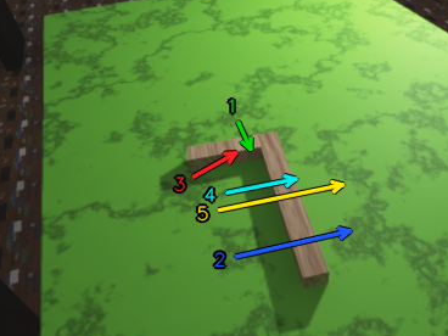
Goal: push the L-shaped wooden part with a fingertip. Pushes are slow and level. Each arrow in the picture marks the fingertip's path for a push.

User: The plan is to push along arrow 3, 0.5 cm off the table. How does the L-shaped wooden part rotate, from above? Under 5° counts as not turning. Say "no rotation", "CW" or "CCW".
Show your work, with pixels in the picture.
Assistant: The push goes from [193, 176] to [235, 153].
In the picture, it goes mostly right.
The center of mass is at [267, 183].
The push's line passes above the center of mass.
Pushing right, above the center of mass, turns it clockwise.
Answer: CW
